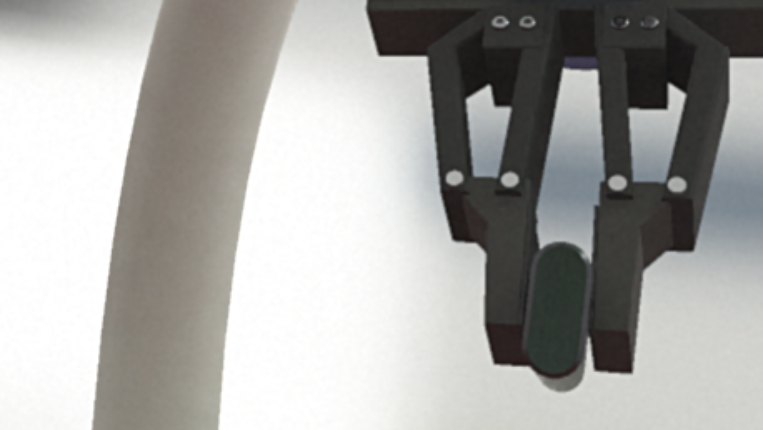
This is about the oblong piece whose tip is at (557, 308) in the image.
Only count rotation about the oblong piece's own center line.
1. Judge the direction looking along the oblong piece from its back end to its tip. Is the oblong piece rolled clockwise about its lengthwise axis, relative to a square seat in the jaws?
No
